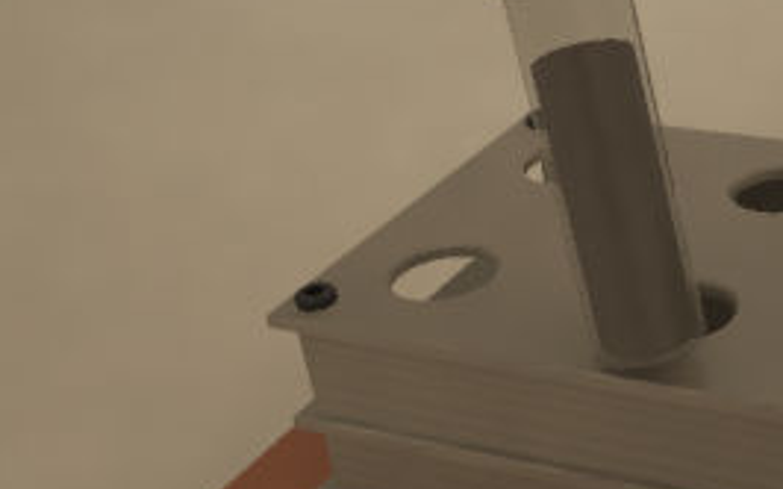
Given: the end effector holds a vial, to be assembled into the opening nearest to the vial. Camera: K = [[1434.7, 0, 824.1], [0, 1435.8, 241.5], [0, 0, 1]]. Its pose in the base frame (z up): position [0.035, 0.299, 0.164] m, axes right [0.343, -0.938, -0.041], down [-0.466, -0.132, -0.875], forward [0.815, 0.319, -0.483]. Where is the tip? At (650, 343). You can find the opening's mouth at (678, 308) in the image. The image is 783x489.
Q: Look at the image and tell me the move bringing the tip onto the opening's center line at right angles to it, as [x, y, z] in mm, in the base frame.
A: [12.7, 1.8, 0.0]
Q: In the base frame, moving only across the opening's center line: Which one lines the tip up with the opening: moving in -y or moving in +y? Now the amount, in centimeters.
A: +y, 0.18 cm
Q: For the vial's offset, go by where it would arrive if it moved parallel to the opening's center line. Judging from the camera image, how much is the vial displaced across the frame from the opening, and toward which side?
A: 4.6 mm toward the left
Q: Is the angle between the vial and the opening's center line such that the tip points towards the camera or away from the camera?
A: Towards
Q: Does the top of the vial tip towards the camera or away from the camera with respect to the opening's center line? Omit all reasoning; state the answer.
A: Away
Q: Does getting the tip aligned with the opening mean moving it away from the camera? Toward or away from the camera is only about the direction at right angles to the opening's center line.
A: Yes
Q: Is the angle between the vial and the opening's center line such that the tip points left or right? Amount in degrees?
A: Right, 5.9°
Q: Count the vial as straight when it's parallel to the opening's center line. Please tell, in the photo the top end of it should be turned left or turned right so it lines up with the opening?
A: right
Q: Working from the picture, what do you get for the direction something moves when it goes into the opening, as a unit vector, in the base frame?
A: [0.00, 0.00, -1.00]
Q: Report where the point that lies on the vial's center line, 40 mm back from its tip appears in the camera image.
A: (587, 78)
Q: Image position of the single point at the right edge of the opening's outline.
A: (735, 302)
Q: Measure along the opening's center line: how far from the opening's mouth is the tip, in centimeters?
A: 0.20 cm
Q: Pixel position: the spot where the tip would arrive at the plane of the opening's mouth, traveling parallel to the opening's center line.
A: (652, 355)
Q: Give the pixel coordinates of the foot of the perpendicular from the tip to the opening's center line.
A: (677, 297)
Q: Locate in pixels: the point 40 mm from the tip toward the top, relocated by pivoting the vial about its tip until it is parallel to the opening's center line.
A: (619, 82)
